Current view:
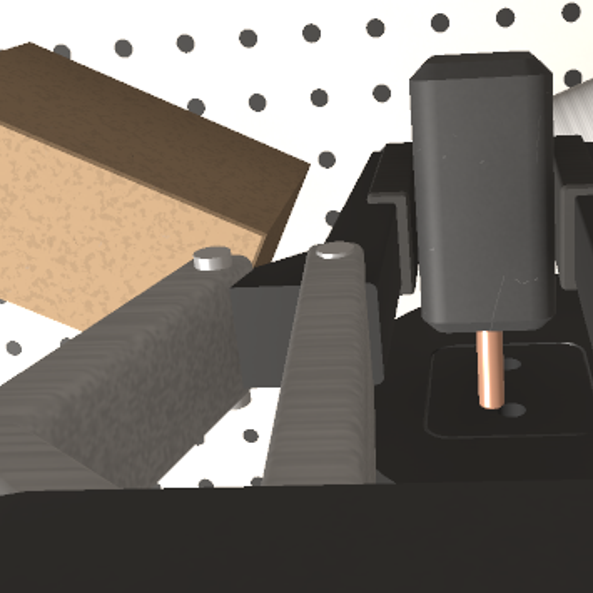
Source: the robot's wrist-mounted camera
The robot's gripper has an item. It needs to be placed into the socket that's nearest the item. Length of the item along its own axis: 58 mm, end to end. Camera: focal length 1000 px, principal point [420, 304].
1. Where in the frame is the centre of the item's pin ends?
[491, 385]
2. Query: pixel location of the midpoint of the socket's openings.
[509, 385]
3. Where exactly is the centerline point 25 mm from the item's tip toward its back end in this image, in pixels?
[486, 252]
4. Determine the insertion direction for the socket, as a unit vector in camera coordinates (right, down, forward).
[0.06, 0.93, 0.37]
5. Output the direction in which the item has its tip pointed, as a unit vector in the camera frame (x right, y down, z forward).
[0.05, 0.96, 0.28]
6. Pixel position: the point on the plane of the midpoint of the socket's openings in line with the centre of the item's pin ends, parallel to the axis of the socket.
[491, 391]
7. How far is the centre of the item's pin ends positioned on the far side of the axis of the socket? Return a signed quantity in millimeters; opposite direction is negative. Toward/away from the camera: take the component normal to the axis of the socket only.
-2
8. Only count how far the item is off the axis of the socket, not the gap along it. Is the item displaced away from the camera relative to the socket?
No
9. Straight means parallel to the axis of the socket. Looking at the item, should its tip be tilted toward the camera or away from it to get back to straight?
away
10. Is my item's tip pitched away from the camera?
No.
